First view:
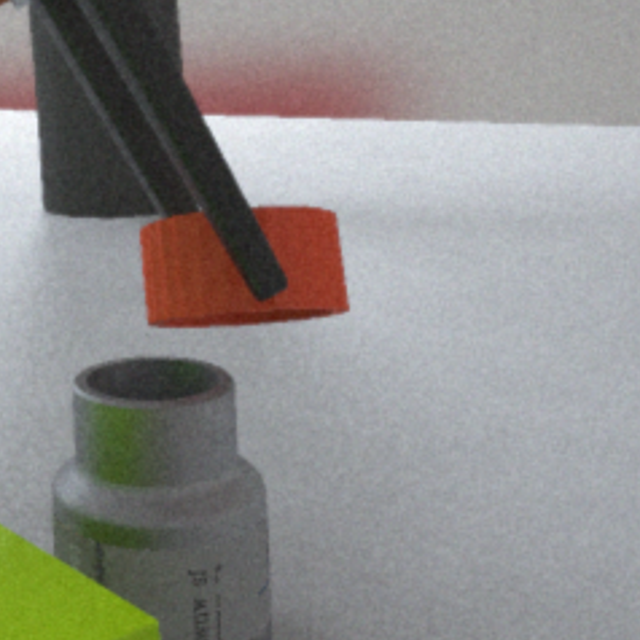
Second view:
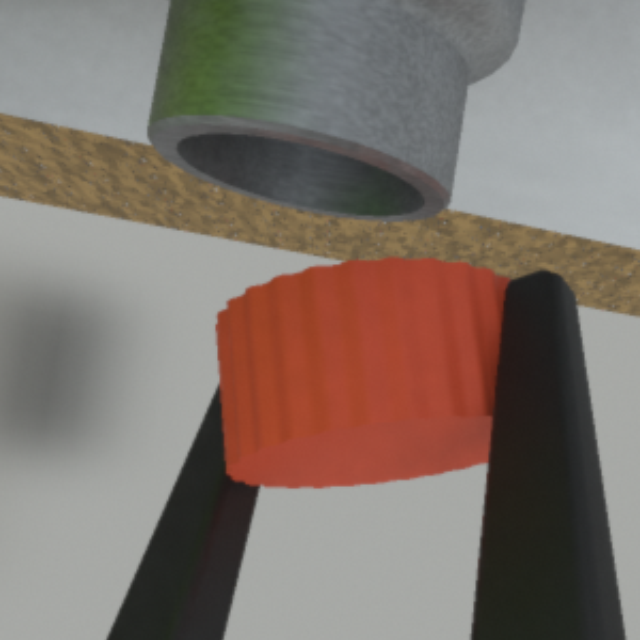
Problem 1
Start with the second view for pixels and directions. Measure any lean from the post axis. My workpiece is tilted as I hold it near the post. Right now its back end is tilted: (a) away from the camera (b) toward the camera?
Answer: b
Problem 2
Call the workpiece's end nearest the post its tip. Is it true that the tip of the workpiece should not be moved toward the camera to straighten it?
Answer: No
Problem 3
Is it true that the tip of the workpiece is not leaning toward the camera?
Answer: Yes
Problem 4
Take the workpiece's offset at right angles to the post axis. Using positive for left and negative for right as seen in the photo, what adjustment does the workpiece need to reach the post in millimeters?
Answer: +9 mm
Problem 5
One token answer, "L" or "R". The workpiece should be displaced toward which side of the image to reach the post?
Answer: L
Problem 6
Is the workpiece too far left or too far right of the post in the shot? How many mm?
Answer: Right, 9 mm
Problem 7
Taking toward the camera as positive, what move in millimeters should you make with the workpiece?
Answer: 13 mm
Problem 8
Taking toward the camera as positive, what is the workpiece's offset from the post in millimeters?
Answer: -13 mm
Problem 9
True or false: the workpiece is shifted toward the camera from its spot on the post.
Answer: False
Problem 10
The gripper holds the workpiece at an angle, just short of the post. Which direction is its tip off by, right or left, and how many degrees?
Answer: Left, 14 degrees
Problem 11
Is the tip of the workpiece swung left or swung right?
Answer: It's swung left.
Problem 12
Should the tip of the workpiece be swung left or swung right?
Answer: It should be swung right.
